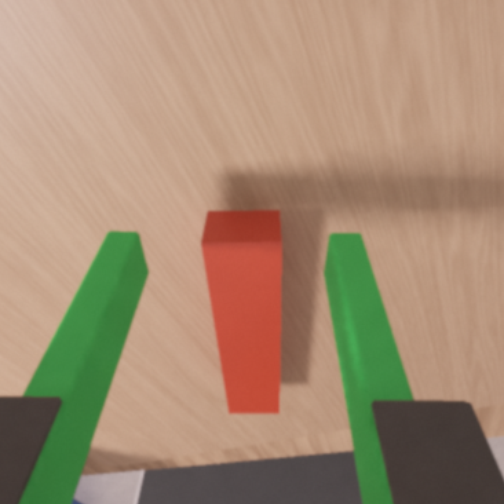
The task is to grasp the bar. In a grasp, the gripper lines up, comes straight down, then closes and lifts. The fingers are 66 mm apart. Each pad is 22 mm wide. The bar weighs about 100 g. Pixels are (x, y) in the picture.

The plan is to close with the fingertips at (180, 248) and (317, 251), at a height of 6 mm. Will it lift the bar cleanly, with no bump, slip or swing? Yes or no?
Yes
